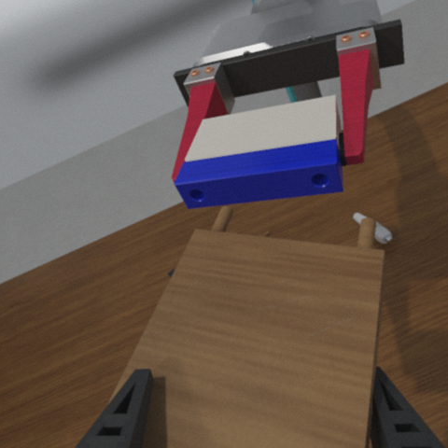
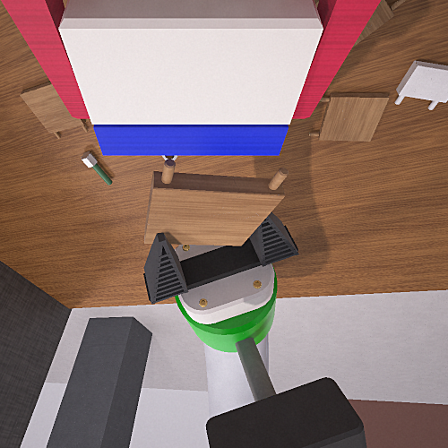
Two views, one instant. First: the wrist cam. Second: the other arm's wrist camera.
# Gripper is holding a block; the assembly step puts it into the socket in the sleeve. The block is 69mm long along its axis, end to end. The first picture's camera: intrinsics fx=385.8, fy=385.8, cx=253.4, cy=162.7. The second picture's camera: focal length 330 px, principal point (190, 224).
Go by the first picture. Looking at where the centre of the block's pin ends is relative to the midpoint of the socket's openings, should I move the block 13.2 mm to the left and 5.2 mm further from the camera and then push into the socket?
Not yet. Swing the block's tail end 9° to the right and 7° nearer to the camera, pivoting on its leading end. Roll it 3° anticlockwise, as seen from its tail end. Then make that move, and push it straight in.

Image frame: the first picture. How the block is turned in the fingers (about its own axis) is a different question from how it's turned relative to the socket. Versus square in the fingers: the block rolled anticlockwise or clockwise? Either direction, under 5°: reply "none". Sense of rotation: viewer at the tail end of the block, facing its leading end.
anticlockwise
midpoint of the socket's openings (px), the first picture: (255, 188)
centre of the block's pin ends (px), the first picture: (293, 214)
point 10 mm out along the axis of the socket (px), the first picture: (250, 209)
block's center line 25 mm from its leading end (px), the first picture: (270, 289)
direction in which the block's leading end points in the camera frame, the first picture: [0.30, -0.69, 0.65]
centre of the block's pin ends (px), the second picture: (229, 166)
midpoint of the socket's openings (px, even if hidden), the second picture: (190, 141)
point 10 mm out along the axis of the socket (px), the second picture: (190, 160)
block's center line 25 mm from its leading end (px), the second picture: (212, 199)
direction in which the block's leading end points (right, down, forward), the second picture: [0.18, -0.42, -0.89]
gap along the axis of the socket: 13.7 mm
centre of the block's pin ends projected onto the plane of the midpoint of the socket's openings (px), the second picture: (233, 141)
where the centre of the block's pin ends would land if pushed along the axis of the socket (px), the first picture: (296, 183)
